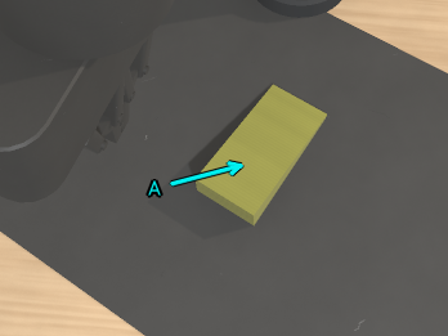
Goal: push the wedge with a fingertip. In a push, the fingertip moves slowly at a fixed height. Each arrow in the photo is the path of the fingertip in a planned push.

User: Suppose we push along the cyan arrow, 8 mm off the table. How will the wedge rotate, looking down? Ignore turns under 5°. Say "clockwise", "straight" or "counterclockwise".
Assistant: counterclockwise
